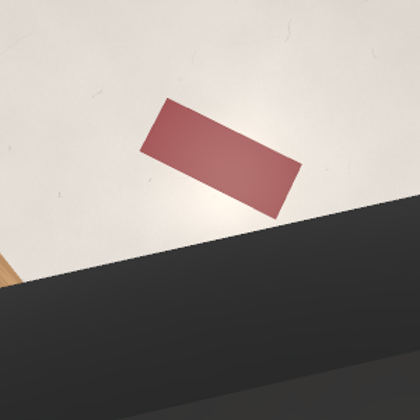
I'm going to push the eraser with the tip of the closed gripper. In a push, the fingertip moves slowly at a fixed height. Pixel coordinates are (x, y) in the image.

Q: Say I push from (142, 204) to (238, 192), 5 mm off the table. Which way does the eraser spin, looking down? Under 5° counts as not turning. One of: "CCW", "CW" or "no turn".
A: CCW
